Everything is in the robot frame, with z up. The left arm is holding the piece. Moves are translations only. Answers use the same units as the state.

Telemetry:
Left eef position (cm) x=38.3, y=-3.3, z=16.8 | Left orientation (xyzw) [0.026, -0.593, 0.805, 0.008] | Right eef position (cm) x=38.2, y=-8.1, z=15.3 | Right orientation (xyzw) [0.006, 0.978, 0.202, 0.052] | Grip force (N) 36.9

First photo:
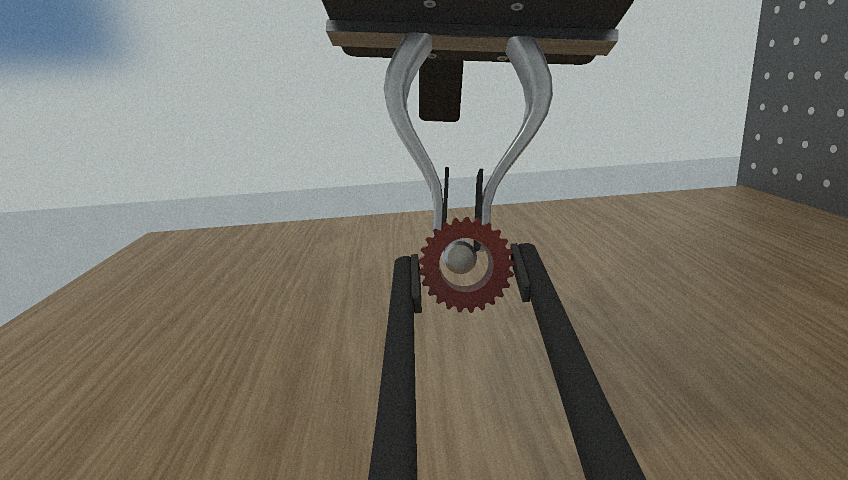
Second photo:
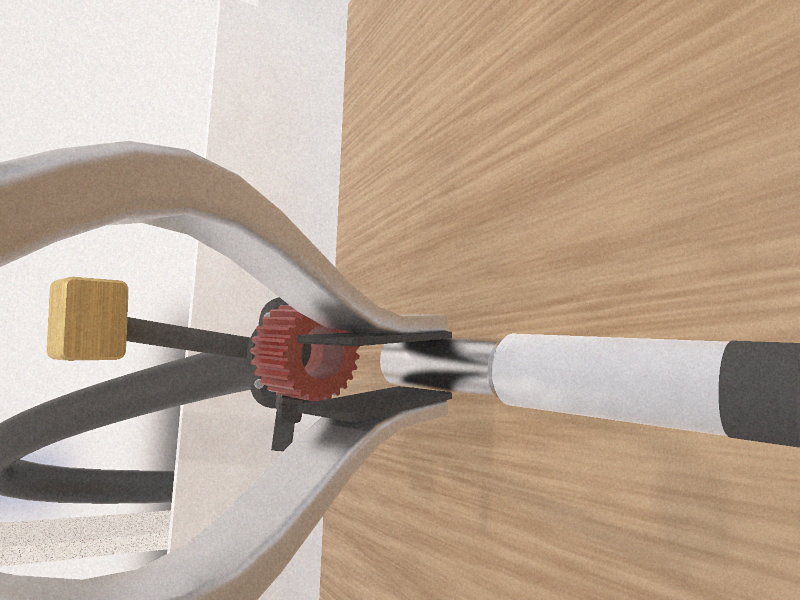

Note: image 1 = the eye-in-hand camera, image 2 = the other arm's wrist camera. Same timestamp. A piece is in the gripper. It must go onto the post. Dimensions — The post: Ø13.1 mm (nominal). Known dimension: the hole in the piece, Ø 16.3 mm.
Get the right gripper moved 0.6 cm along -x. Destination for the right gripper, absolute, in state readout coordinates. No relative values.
x=37.6, y=-8.1, z=15.3
